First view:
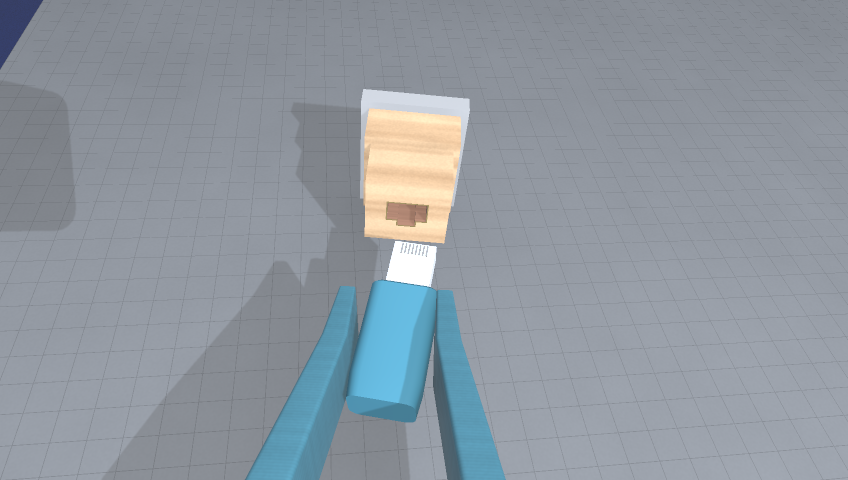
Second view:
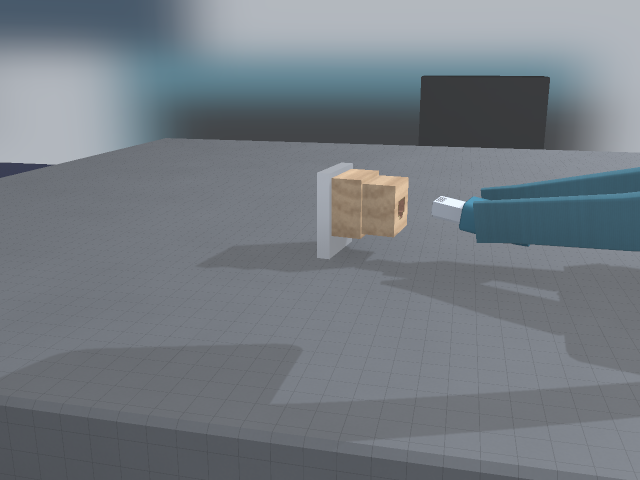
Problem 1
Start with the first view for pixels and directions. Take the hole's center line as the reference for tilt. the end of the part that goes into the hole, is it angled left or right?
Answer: right
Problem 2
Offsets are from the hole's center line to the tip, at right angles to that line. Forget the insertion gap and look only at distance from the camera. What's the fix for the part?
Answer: Move it away from the camera.
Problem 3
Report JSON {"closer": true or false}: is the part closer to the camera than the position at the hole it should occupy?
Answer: {"closer": true}
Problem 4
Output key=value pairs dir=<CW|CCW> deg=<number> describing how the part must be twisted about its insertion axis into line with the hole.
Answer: dir=CW deg=4
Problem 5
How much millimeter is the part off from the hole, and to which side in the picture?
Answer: 3.3 mm to the right
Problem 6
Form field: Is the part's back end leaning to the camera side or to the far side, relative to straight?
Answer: The back end leans 8° to the far side.
